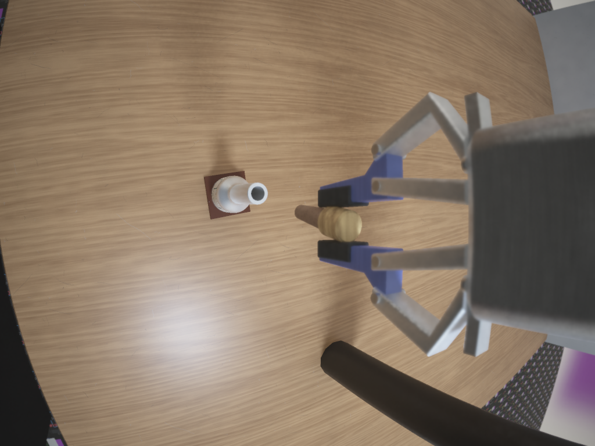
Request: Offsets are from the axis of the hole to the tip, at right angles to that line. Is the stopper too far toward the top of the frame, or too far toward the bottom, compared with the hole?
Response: Too far toward the bottom
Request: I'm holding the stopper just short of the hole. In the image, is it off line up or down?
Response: down
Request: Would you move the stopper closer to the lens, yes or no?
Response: No
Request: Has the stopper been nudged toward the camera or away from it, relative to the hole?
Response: Toward it
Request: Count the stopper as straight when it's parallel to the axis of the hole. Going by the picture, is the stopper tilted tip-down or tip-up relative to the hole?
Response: tip-up
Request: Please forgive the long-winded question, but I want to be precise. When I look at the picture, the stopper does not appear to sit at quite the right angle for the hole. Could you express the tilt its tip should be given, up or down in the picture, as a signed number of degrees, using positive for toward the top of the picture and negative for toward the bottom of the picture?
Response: -6°
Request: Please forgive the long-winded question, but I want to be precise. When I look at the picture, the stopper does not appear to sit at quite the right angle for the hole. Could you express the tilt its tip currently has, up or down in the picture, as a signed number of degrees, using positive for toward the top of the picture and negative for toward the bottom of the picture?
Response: +6°
